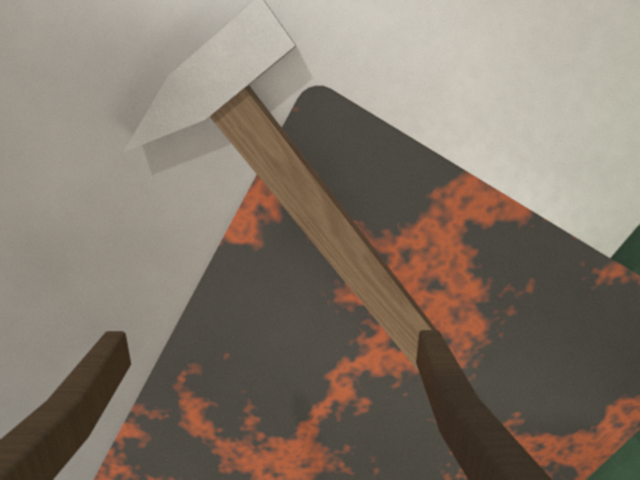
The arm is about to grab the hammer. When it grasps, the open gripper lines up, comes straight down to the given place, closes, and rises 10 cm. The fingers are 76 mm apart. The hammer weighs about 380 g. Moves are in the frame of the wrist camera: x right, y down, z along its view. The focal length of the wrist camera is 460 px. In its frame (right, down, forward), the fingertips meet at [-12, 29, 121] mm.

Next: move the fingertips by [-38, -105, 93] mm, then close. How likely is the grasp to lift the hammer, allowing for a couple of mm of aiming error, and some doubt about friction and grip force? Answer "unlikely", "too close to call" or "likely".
likely
